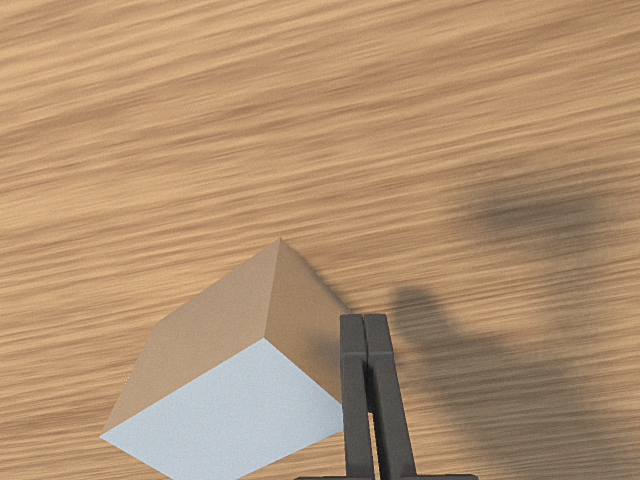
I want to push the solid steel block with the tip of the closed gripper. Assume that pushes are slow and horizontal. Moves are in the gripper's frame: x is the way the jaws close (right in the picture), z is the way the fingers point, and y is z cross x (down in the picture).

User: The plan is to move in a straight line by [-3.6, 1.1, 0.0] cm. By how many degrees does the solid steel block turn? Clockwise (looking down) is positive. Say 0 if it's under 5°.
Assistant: -10

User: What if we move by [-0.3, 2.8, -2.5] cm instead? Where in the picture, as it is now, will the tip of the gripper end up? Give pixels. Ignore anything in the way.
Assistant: [356, 473]
